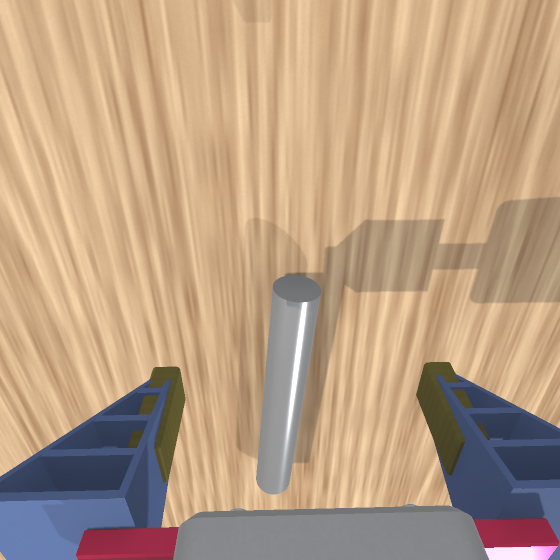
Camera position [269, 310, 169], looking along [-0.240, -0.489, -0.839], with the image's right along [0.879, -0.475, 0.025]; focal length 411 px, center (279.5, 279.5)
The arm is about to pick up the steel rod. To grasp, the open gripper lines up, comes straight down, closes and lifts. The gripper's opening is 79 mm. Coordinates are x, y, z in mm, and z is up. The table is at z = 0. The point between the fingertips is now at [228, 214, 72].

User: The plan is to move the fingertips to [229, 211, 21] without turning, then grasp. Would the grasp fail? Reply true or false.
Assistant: true

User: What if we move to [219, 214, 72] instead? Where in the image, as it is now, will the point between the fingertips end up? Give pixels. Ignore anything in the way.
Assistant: [277, 390]
